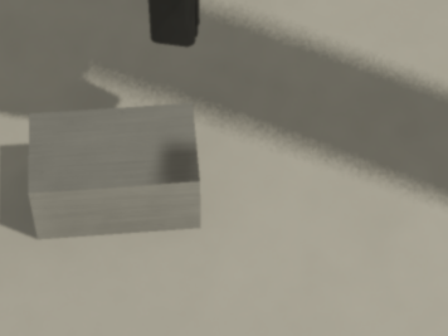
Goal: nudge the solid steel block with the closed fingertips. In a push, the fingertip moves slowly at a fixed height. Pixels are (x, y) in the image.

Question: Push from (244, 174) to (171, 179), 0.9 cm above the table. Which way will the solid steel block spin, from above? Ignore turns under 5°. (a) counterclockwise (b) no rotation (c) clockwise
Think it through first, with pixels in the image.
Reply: In the image, it goes mostly left.
The center of mass is at (115, 171). Projected to the push's height, it's at (116, 182).
The push's line passes through the center of mass.
Pushing left, through the center of mass, slides it with almost no turn.
Answer: b
